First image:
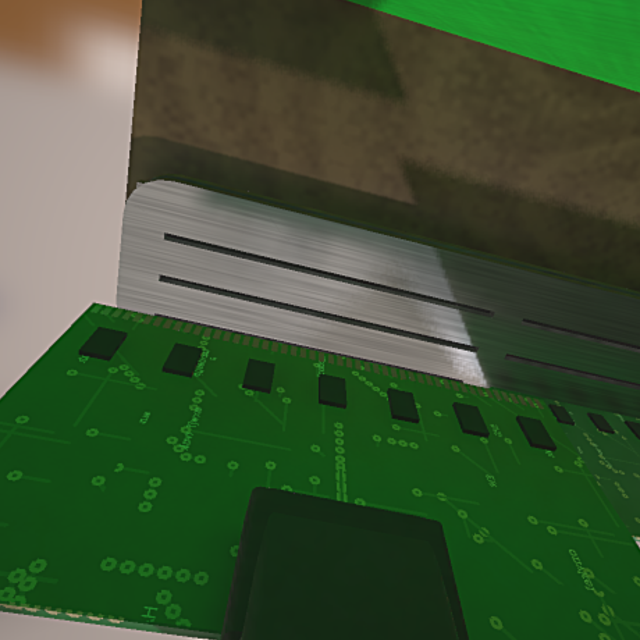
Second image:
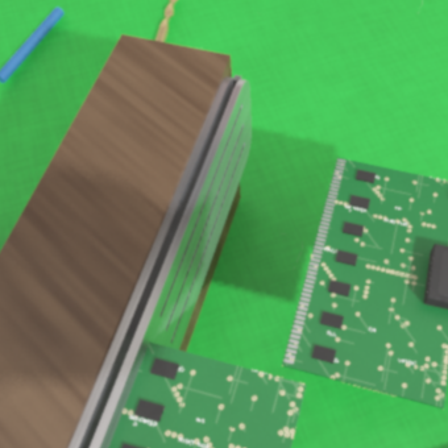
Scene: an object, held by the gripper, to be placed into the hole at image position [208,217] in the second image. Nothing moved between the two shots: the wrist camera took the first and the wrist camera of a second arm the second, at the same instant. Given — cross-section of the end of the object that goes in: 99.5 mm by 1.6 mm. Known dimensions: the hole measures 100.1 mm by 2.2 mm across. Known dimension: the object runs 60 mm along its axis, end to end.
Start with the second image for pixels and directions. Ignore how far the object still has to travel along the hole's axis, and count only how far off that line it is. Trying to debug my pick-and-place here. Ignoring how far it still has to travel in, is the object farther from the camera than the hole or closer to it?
Farther
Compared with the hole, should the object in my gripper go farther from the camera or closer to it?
It should go closer to the camera.
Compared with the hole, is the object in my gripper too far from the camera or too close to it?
It's too far from the camera.
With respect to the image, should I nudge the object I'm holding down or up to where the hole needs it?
up
